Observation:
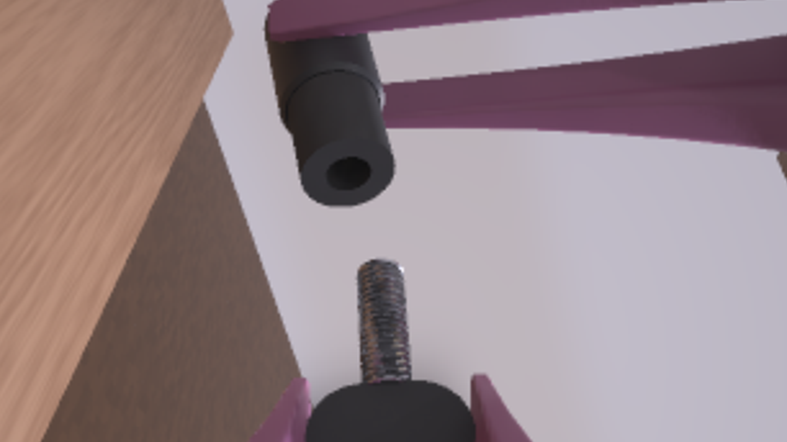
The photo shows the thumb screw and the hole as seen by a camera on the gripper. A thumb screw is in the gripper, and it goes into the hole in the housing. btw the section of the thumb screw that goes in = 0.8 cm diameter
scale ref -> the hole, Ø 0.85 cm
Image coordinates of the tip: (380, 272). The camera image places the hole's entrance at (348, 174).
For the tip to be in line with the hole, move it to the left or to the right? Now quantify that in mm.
Left, 1.4 mm
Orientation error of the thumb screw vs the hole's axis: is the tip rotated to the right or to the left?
Right
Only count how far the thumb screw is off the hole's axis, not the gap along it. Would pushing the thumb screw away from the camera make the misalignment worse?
No
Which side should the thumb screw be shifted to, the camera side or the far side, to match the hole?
The far side, 2.2 mm.
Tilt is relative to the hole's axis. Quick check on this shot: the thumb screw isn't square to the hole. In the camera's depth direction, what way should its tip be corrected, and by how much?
Toward the camera, 2°
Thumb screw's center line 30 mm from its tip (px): (389, 430)
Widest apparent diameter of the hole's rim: 47 px
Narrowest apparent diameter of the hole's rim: 33 px
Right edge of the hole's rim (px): (370, 168)
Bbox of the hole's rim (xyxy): [325, 157, 371, 190]
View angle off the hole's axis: 46°
